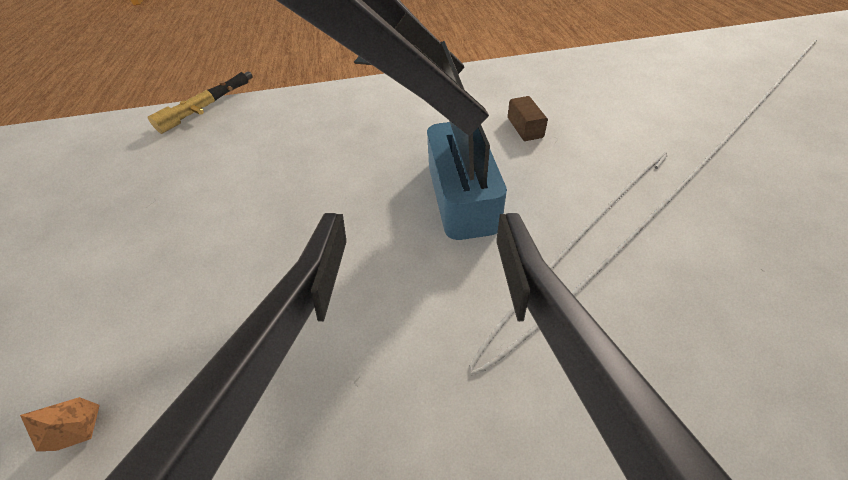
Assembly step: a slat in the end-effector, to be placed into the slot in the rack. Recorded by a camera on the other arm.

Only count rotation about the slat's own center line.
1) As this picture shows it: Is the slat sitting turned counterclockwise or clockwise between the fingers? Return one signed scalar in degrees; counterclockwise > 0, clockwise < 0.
4
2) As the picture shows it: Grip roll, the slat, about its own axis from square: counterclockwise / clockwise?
counterclockwise
